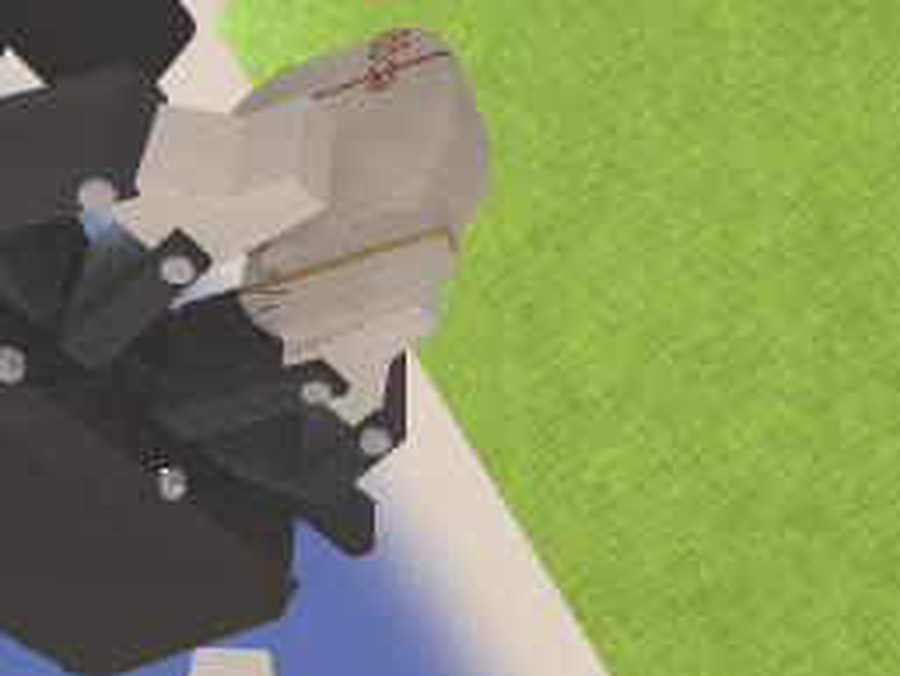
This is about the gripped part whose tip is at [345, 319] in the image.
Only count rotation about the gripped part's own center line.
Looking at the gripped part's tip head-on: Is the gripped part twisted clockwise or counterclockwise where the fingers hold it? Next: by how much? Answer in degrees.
14° clockwise
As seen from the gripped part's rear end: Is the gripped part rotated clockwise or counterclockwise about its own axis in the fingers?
Counterclockwise
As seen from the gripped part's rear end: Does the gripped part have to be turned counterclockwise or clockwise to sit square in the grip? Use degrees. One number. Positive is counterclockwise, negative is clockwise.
-14
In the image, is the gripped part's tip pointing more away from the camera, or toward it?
Toward
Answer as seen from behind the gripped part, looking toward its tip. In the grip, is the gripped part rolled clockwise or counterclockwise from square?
Counterclockwise
